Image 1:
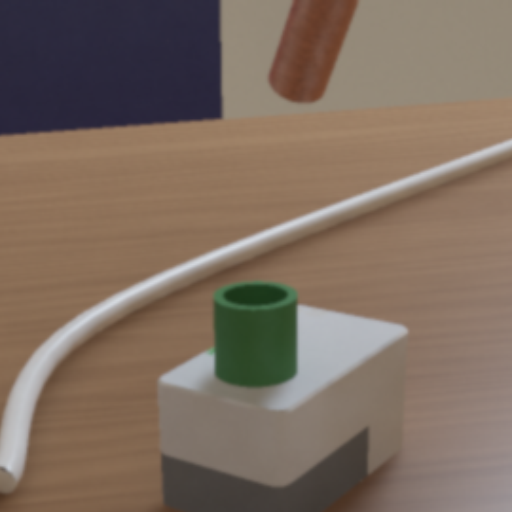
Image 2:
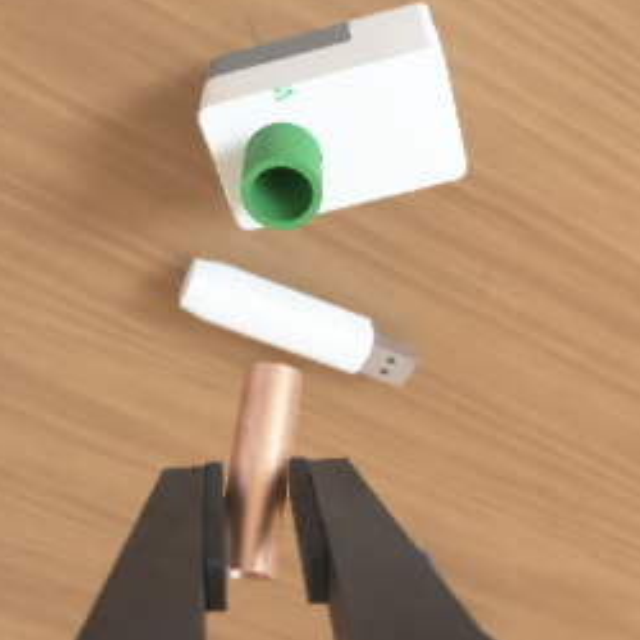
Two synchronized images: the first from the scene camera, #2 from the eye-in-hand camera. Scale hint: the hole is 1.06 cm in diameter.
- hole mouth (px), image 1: (255, 294)
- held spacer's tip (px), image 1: (296, 83)
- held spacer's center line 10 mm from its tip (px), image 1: (316, 26)
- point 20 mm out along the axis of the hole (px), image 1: (254, 172)
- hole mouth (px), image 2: (281, 194)
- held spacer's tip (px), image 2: (273, 373)
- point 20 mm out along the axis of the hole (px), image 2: (278, 259)
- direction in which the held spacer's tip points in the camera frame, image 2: [0.11, -0.92, 0.37]
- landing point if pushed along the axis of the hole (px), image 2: (278, 246)
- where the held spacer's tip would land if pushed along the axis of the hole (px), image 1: (295, 311)
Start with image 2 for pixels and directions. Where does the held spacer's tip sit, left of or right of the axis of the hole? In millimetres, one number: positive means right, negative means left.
-0.1
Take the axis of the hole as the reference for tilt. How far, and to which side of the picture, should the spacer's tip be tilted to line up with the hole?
5° to the left
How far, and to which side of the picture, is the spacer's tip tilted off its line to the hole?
5° to the right
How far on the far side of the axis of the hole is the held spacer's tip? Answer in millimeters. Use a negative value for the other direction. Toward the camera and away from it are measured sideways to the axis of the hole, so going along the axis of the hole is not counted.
10.1
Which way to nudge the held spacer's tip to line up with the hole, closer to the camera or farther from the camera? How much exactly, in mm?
closer, 10.1 mm
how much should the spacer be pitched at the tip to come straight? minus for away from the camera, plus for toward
-32°
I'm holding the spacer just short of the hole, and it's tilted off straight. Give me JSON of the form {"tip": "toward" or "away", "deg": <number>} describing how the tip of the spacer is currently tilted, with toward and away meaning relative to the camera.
{"tip": "toward", "deg": 32}
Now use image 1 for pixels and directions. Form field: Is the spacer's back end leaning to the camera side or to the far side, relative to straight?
The back end leans 29° to the camera side.
